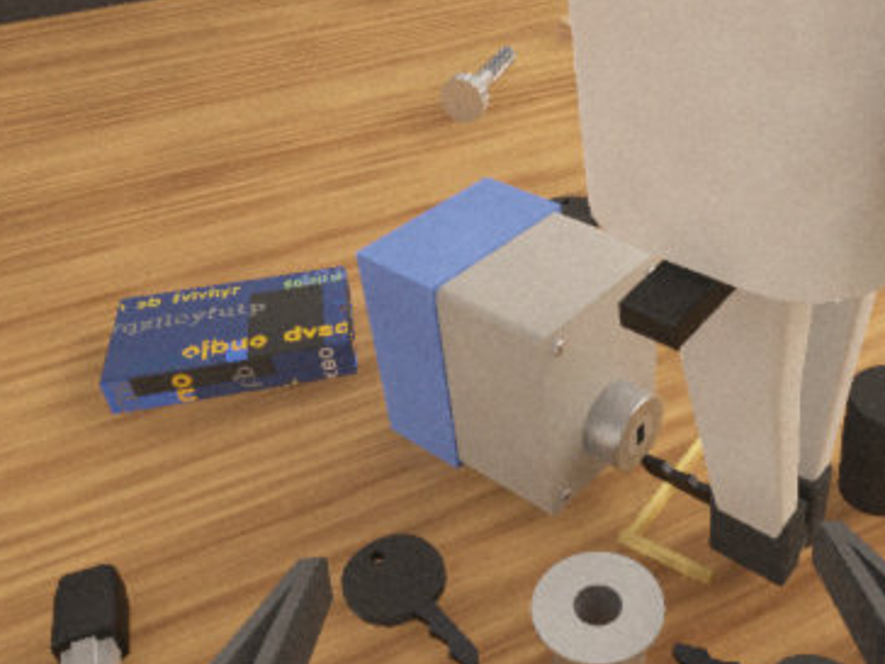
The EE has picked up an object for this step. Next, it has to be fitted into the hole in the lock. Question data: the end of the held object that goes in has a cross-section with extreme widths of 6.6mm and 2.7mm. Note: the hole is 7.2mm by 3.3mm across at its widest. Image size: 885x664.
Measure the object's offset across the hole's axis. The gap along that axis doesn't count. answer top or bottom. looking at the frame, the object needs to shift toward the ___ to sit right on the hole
top

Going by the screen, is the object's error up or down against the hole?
The error is down on the screen.
